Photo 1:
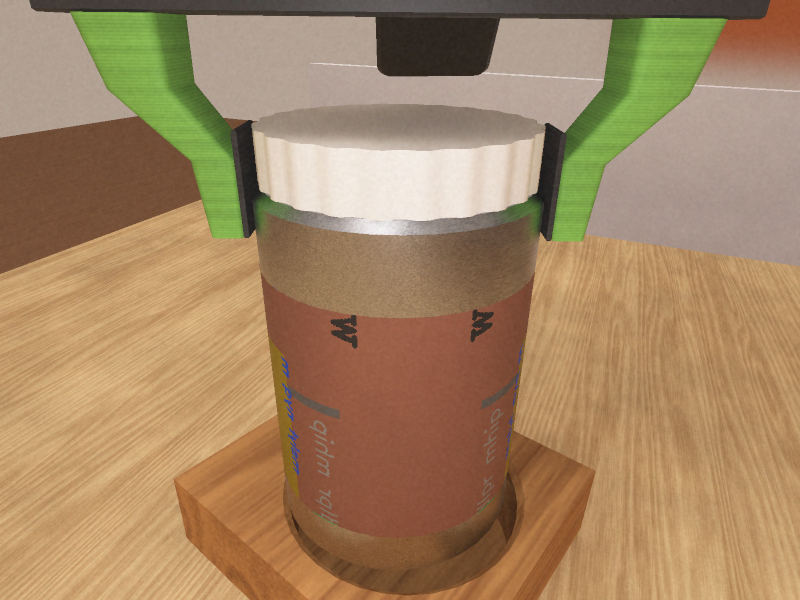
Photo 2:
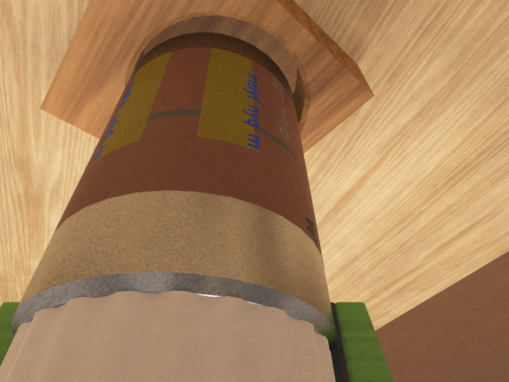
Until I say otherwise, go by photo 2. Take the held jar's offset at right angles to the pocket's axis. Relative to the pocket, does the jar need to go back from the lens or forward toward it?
Forward toward the lens, 1.0 mm.
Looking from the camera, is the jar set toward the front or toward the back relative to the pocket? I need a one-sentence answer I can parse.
It is set toward the back.
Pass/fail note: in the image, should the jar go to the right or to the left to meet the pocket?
To the right
